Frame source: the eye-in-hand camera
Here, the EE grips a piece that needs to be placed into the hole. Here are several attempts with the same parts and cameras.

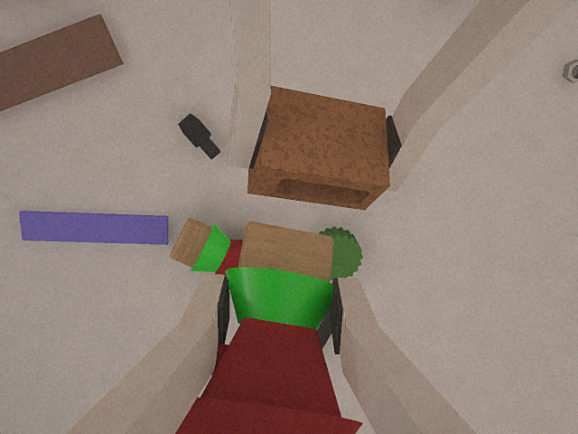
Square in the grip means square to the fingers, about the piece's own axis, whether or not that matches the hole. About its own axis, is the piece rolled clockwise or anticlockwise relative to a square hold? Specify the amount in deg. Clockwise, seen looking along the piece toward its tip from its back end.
10° clockwise
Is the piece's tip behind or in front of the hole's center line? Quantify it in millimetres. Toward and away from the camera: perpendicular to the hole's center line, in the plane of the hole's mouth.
7.5 mm behind
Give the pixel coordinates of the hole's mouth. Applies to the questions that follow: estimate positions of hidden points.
(322, 192)
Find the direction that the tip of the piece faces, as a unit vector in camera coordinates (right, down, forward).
[0.12, -0.91, 0.39]
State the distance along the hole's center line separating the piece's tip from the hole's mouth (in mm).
11.8

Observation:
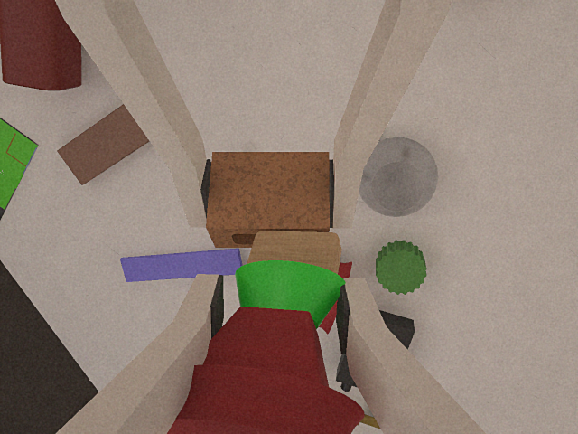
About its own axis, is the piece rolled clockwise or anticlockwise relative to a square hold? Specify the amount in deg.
14° anticlockwise
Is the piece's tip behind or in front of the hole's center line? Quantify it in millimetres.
8.7 mm in front
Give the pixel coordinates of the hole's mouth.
(275, 239)
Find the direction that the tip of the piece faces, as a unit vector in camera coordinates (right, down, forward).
[0.20, -0.78, 0.60]
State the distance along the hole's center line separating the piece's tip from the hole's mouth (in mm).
3.1

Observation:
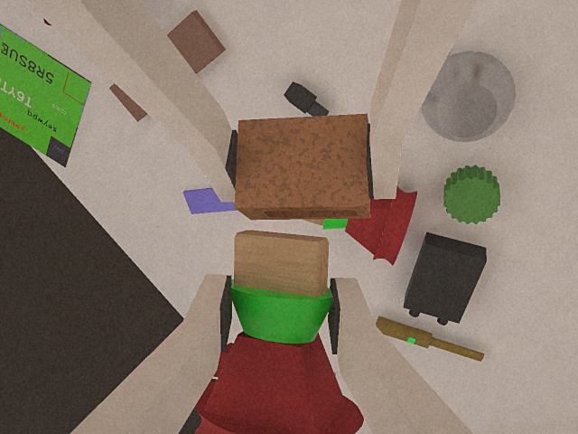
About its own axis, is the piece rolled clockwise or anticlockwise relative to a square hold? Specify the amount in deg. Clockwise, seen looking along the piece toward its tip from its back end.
24° anticlockwise
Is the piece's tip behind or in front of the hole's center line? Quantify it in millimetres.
9.7 mm in front
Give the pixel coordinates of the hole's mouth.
(310, 213)
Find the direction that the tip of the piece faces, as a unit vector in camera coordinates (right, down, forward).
[0.03, -0.99, -0.14]
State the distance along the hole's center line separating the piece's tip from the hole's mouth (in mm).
9.0

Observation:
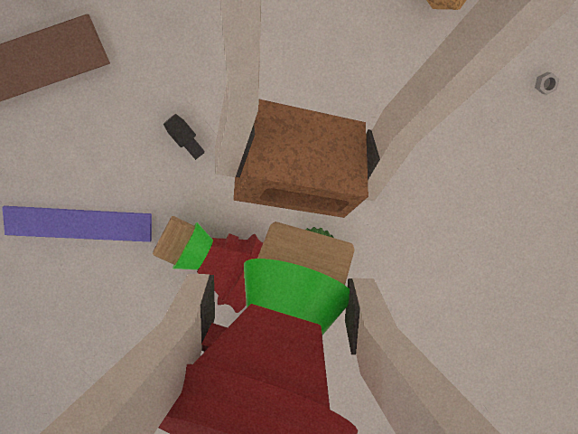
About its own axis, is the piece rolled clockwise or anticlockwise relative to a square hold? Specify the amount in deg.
1° clockwise
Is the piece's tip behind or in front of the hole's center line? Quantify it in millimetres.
0.9 mm behind
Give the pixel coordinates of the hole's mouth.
(304, 200)
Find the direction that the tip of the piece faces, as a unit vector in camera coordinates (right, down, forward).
[0.29, -0.81, 0.51]
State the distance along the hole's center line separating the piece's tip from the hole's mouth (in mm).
13.8

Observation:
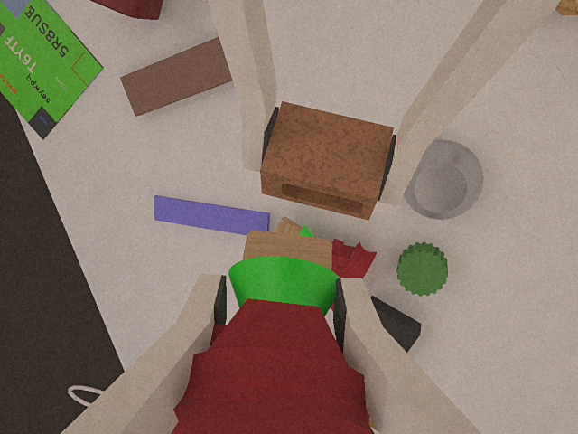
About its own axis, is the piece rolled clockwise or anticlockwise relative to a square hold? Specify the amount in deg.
4° clockwise
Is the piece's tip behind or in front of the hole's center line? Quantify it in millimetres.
3.3 mm in front
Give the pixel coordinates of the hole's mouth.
(321, 198)
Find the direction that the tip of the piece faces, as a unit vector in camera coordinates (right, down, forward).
[0.07, -0.69, 0.72]
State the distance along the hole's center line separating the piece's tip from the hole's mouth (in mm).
21.1

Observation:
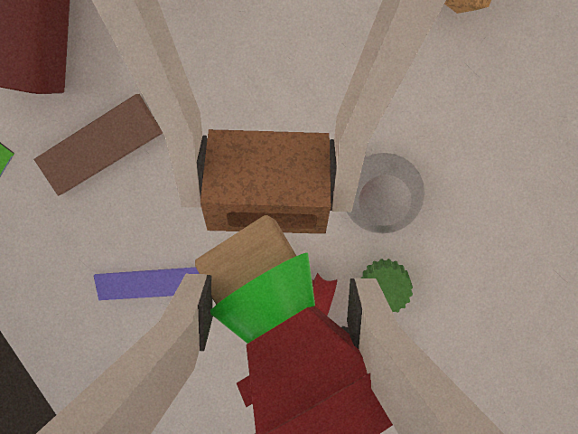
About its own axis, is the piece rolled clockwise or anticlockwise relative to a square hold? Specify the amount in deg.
16° anticlockwise
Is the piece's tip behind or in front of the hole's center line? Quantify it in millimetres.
3.6 mm in front
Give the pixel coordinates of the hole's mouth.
(272, 220)
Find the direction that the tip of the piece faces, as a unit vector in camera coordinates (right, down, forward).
[-0.50, -0.84, 0.23]
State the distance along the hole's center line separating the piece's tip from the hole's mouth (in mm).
9.6
